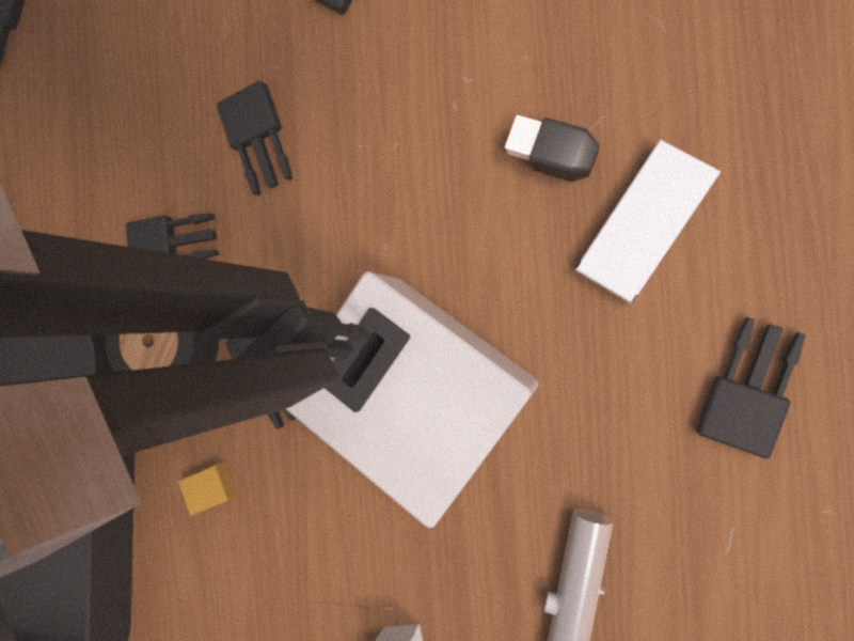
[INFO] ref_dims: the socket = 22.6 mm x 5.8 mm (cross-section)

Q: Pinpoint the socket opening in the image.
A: [363, 360]
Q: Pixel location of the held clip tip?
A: [347, 349]
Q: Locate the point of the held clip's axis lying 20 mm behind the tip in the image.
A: [317, 346]
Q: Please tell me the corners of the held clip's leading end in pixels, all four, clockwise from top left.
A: [324, 362], [363, 326], [370, 336], [331, 372]
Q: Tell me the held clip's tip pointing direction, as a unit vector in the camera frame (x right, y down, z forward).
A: [0.34, 0.09, 0.94]
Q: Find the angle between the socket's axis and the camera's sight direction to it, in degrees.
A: 22
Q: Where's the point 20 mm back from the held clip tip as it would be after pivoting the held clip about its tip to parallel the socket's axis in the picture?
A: [322, 352]
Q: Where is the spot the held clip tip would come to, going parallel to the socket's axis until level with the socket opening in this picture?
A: [362, 347]
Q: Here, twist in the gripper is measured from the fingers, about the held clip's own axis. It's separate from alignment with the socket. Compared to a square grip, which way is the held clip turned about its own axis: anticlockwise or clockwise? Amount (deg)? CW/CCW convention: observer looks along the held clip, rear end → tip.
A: 12° anticlockwise
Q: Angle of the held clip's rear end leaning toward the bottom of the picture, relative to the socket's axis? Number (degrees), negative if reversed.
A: -6
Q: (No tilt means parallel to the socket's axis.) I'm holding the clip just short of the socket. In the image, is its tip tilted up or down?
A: Down
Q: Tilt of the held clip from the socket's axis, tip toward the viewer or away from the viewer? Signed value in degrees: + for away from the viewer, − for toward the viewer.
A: -4
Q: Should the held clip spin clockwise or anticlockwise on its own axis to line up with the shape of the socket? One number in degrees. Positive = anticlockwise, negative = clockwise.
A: +13
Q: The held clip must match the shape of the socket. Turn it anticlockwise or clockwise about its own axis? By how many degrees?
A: 13° anticlockwise
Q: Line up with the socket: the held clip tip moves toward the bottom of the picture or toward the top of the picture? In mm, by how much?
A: 4.6 mm down
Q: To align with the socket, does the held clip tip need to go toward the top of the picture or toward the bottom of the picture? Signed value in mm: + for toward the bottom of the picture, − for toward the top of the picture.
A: +4.6
